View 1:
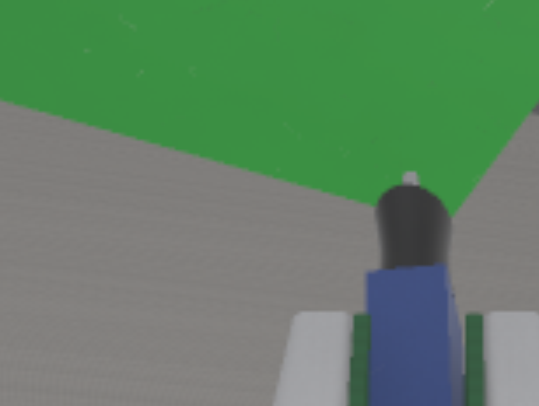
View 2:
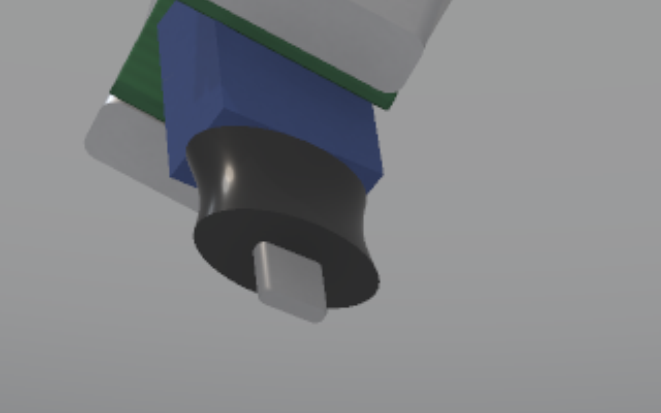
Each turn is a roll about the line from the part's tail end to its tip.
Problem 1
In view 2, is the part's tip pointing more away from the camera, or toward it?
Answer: toward

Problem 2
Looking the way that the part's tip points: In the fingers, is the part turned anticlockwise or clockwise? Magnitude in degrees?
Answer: 7° anticlockwise

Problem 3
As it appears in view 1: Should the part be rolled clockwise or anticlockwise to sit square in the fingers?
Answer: clockwise

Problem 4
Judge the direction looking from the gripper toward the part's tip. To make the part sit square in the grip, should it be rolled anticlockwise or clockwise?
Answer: clockwise

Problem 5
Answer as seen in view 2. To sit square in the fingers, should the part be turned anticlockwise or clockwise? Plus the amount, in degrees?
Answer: 7° anticlockwise
